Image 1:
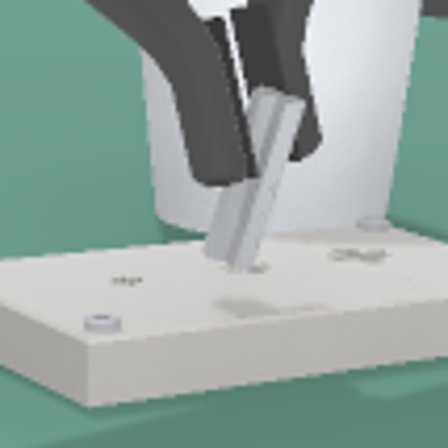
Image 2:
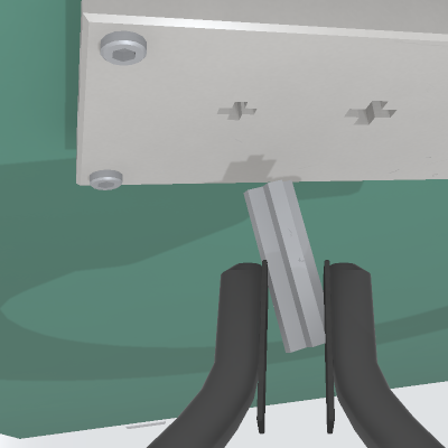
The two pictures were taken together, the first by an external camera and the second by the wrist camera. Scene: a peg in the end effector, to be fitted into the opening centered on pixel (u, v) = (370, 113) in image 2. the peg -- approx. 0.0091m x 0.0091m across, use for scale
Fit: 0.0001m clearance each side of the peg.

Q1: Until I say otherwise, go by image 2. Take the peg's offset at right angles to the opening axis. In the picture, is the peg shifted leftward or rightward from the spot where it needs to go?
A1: It's shifted leftward.

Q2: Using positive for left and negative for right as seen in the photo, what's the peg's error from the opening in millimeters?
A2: +21 mm

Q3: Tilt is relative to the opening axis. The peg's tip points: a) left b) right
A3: a

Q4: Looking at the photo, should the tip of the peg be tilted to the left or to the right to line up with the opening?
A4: To the right.

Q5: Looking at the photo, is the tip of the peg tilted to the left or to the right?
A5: To the left.

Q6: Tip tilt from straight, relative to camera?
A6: 14° toward the camera.

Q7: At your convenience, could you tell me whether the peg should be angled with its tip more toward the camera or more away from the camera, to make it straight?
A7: Away

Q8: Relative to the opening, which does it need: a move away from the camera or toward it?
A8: toward
